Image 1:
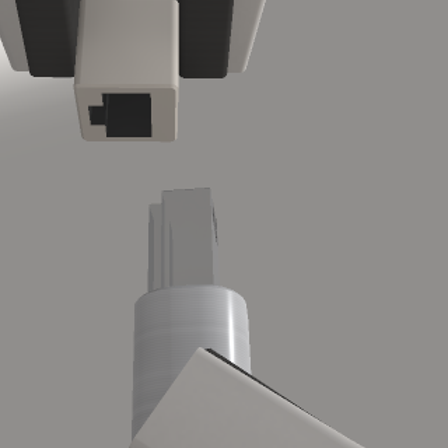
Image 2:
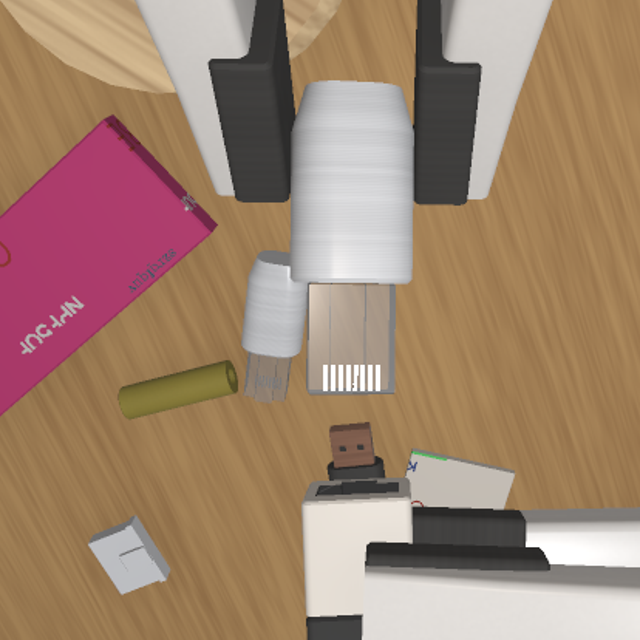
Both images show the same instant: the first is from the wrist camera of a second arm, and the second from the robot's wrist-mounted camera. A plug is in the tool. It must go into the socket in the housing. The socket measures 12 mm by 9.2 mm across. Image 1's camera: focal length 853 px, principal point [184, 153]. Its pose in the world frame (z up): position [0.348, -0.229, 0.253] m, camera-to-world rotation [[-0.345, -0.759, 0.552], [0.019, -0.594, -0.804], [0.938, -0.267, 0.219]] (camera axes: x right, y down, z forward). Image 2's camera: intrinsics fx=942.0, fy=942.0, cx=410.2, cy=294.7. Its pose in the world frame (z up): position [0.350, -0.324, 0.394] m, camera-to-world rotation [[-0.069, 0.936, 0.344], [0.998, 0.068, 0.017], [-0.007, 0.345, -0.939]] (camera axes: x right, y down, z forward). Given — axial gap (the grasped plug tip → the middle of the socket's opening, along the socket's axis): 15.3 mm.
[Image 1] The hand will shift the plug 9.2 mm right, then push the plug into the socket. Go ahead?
No. That move goes the wrong way. Swing the plug's back end 3° to the far side, pivoting on its tip. Roll it 8° clockwise, as seen from its back end. Move the plug 9.2 mm left. Then push it straight in.
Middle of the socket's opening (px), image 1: [127, 116]
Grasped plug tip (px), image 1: [190, 209]
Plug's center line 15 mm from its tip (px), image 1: [192, 309]
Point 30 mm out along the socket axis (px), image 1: [121, 309]
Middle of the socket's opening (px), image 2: [358, 488]
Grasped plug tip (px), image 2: [349, 392]
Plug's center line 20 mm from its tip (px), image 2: [351, 246]
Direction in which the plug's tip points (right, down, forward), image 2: [-0.01, 1.00, 0.01]
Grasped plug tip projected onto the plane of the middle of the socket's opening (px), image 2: [354, 503]
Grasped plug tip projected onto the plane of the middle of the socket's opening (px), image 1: [189, 117]
